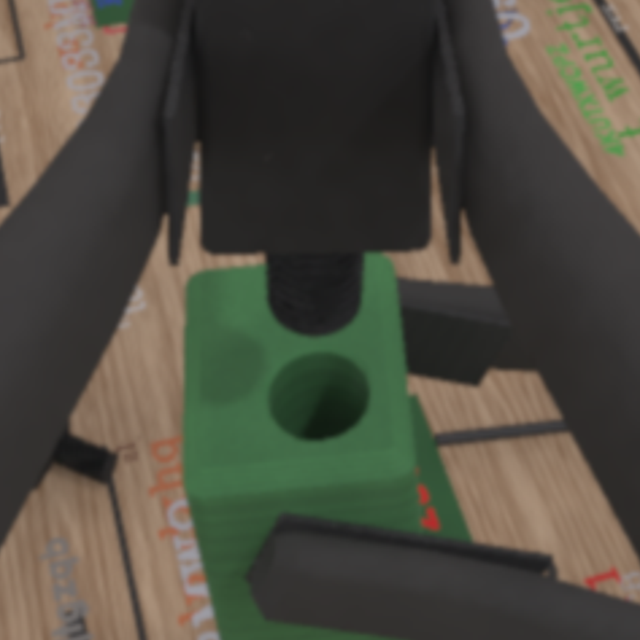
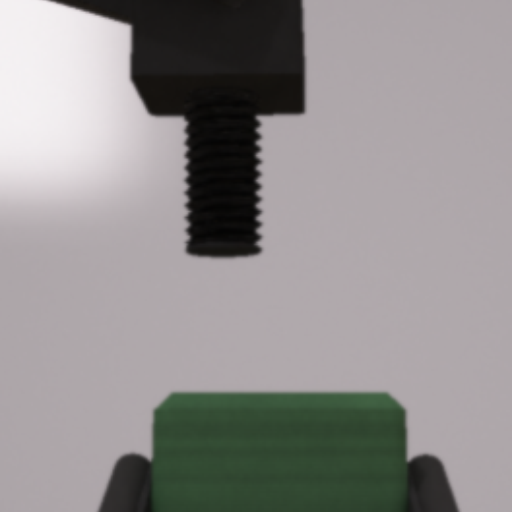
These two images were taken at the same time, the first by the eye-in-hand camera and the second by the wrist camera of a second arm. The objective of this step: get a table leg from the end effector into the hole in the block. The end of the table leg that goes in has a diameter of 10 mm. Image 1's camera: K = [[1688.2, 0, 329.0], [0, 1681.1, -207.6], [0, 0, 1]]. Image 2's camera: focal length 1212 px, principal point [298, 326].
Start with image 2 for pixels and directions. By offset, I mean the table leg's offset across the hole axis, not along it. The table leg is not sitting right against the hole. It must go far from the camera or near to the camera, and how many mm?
Far from the camera, by 1 mm.
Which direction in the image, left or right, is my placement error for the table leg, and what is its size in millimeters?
Left, 2 mm
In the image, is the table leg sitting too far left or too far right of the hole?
Left
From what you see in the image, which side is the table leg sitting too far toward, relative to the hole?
The left
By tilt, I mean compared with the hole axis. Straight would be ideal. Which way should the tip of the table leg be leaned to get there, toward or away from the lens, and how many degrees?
Toward the lens, 5°
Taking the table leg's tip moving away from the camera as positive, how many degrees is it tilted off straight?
5°
